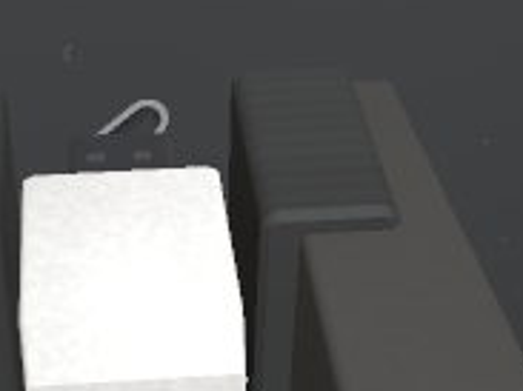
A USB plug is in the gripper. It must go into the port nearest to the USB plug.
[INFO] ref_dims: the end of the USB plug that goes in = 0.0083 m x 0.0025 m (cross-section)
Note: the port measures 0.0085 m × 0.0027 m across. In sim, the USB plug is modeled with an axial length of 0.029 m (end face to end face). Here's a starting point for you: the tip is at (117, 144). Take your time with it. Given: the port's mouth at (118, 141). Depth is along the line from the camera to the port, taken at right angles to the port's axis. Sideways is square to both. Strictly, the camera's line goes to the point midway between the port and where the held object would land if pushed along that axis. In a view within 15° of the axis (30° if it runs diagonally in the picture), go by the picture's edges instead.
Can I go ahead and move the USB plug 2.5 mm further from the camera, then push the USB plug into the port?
No. Tilt the USB plug's tail end 13.1° to the right and 2.9° nearer to the camera, pivoting on its tip. Roll it 34.5° anticlockwise, as seen from its tail end. Then make that move, and guide it straight in.
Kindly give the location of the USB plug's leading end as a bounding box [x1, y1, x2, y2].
[66, 130, 168, 158]
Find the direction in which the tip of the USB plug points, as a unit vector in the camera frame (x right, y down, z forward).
[-0.08, -0.60, 0.80]
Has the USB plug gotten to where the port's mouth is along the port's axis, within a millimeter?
No
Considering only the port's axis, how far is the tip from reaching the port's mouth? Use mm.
4.5 mm
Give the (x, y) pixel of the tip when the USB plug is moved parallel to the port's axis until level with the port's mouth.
(105, 120)
